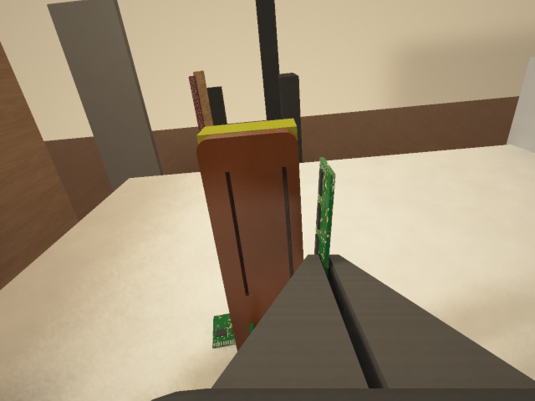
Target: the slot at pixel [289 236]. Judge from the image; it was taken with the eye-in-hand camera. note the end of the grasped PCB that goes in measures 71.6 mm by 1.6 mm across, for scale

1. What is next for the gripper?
Tilt the grasped PCB's back end 2 degrees to the right and 9 degrees away from the viewer, pivoting on its leading end. Roll it 5 degrees anticlockwise, as seen from its back end. Shift the grasped PCB 13.2 mm to the left and 2.2 mm away from the viewer. Then slide it straight in.
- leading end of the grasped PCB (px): (317, 233)
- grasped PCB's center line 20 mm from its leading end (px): (321, 254)
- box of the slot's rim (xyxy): [282, 169, 294, 290]
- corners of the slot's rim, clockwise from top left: (282, 169), (286, 169), (294, 290), (291, 290)
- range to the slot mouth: 14.3 cm
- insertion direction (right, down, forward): [0.00, -0.44, 0.90]
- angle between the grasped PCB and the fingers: 10 degrees
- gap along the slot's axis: 5.4 mm
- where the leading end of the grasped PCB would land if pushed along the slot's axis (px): (315, 227)
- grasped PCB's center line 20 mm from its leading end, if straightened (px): (324, 260)
